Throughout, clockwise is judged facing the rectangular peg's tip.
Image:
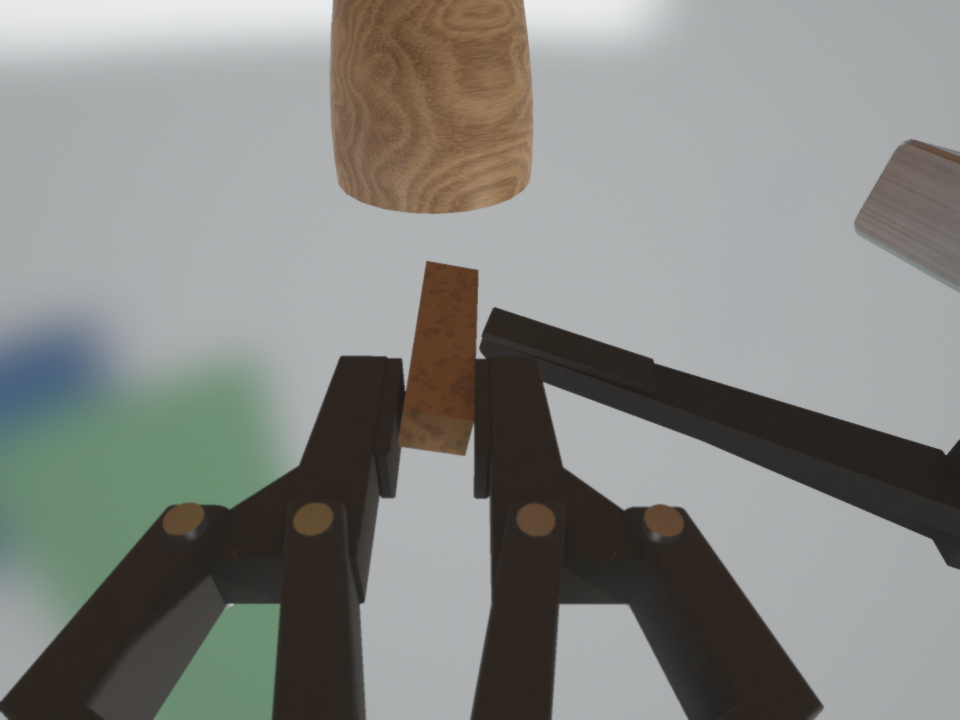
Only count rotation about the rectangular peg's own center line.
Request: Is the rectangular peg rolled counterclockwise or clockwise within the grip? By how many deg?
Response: 10 deg counterclockwise
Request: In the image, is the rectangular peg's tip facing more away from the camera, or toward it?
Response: away
